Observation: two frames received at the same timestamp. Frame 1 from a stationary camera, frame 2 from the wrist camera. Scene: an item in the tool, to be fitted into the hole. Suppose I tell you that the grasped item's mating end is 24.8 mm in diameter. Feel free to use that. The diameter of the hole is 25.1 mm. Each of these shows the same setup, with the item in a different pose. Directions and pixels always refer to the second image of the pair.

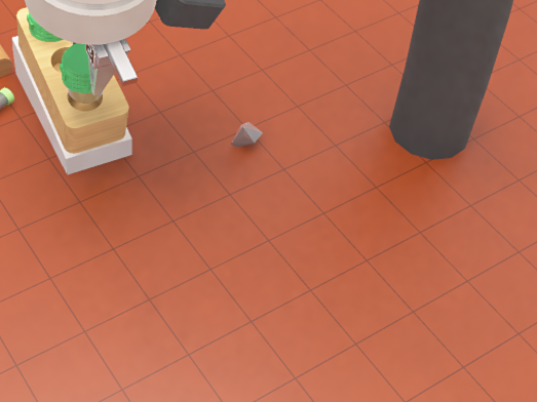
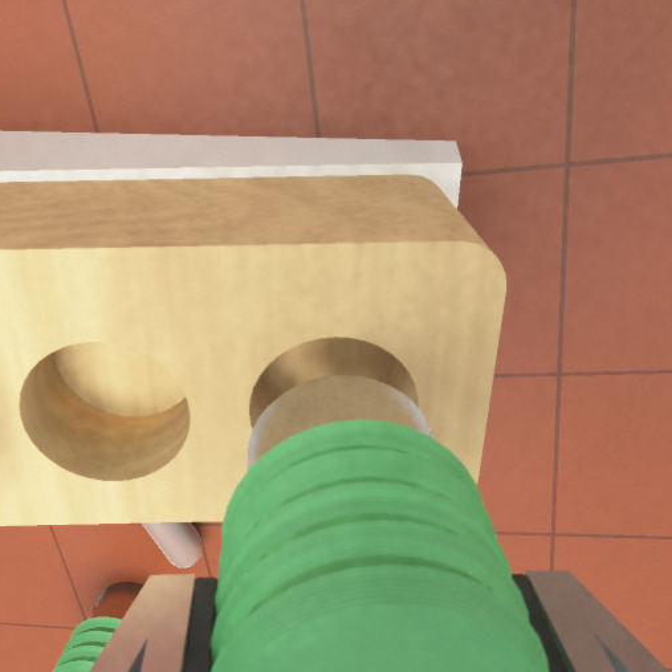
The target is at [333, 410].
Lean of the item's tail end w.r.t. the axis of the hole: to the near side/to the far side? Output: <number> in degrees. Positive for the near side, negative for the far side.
0

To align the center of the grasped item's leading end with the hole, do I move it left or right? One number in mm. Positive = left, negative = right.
0.0

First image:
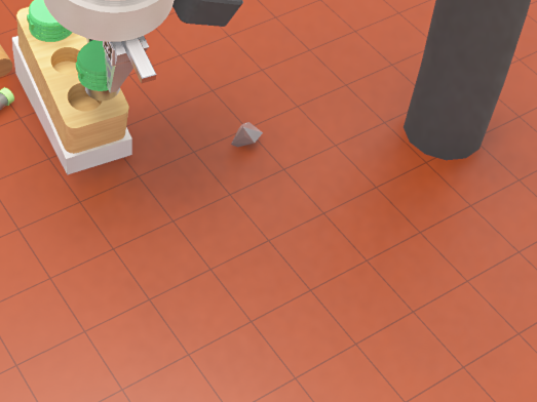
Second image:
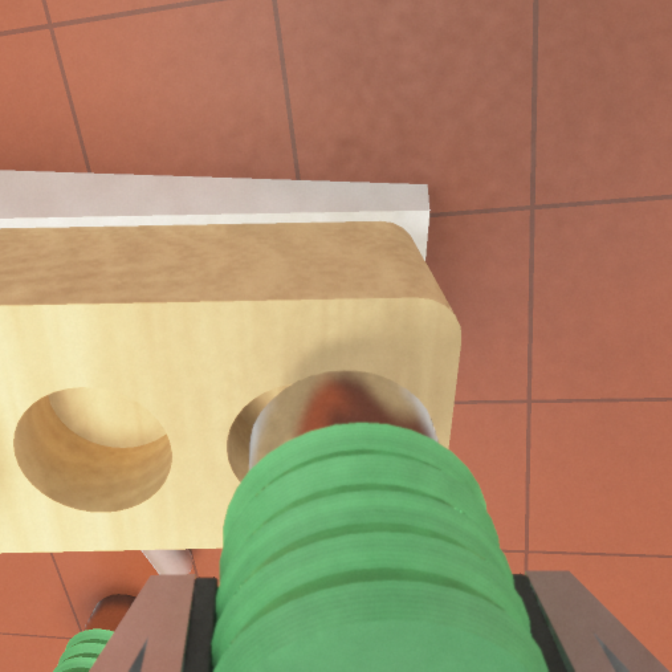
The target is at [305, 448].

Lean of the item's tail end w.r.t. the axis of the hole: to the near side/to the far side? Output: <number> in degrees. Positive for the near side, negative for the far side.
-3

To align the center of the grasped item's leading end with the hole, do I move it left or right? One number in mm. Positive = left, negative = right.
5.4

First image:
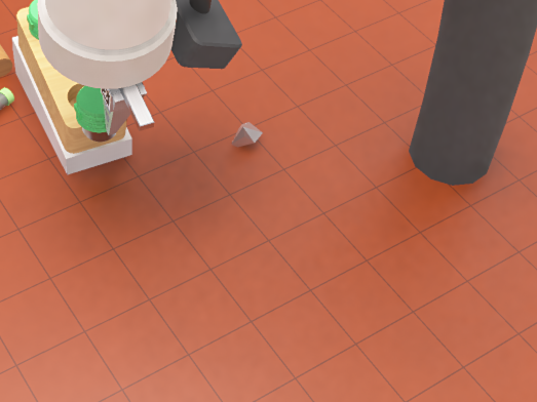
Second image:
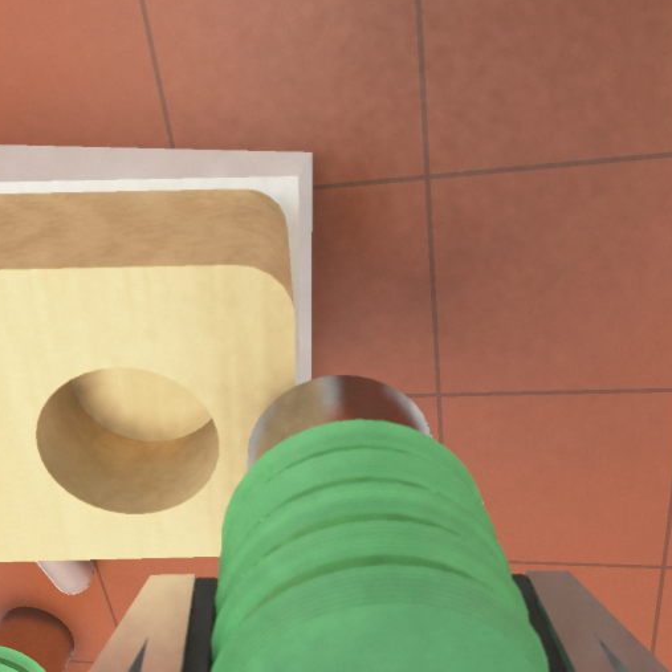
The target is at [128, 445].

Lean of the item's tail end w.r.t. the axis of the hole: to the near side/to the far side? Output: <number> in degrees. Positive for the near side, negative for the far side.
0

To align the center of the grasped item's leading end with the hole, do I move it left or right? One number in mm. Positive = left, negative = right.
28.8

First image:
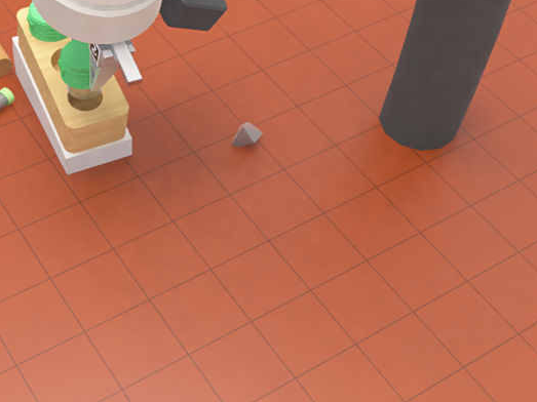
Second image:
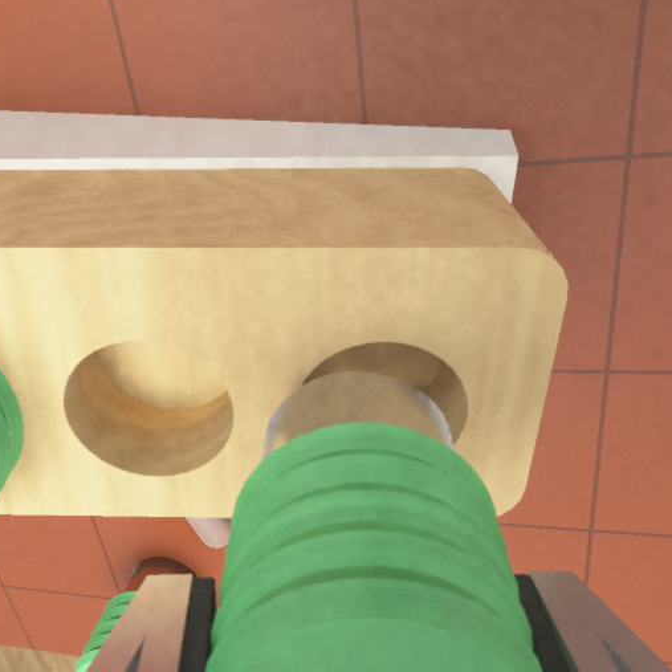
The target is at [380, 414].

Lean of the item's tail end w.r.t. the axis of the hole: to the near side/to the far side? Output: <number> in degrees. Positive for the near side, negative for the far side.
1

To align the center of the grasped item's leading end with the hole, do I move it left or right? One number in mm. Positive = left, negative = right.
-3.7
